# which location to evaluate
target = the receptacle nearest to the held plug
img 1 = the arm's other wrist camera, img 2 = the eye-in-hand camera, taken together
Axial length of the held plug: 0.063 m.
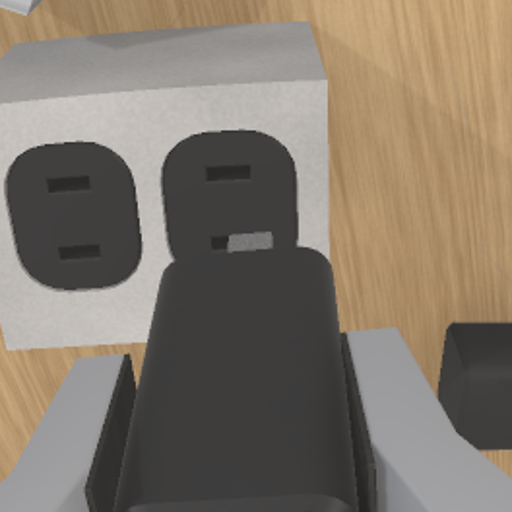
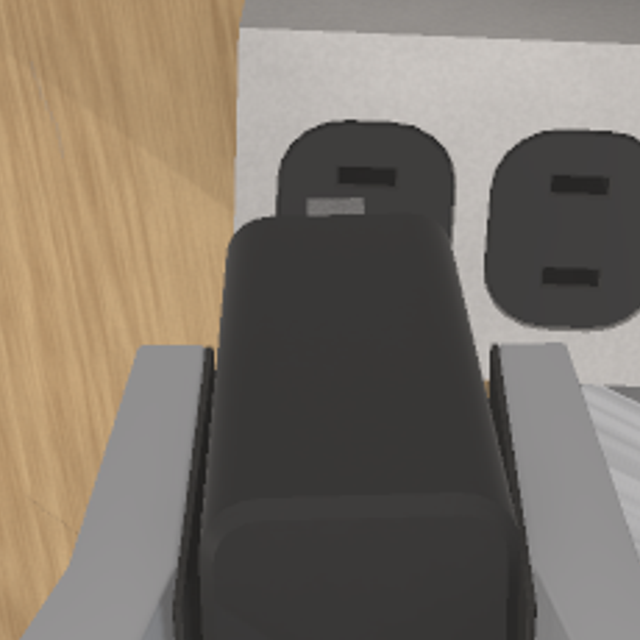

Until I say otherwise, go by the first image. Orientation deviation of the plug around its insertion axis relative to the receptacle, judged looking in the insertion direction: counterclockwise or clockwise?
counterclockwise
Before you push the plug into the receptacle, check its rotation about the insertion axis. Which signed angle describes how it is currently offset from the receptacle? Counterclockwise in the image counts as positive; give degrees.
+3°
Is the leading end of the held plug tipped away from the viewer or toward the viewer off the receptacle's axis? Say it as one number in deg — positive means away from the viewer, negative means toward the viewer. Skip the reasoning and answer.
-1
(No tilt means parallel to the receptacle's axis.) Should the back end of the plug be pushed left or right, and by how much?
Right, 2°
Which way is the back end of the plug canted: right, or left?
It's canted left.
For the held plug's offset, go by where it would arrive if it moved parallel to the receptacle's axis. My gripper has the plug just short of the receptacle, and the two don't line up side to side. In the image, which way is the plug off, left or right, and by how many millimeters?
Right, 3.9 mm
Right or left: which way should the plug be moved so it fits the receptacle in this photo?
left
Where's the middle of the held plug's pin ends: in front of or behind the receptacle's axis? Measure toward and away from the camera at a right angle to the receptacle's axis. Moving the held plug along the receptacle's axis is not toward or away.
behind
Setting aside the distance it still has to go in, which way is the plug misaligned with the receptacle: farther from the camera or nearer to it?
Farther
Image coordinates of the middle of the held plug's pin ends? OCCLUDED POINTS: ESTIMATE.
[255, 273]
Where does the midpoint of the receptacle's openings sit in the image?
[230, 209]
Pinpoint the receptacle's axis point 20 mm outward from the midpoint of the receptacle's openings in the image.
[229, 267]
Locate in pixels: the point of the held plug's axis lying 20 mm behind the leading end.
[252, 348]
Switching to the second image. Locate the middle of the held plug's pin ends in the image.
[335, 254]
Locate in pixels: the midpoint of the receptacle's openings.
[364, 224]
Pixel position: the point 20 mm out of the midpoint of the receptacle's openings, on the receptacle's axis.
[367, 304]
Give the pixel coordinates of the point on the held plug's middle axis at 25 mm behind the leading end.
[343, 372]
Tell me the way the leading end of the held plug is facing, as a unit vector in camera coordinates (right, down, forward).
[-0.03, -0.29, 0.96]
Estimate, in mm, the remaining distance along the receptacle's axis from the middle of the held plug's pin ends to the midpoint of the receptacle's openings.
15.6 mm
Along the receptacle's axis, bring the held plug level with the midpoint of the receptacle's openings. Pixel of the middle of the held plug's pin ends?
[336, 195]
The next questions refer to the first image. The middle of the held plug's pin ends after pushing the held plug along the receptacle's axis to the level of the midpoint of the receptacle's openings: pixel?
[253, 228]
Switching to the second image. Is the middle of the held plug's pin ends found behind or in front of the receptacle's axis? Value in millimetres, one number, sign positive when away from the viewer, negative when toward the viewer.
-3.9
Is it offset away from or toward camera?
Toward
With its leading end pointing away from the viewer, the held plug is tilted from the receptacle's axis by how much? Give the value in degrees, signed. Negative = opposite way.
0
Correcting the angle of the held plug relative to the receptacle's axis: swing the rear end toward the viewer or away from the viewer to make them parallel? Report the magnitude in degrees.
0°
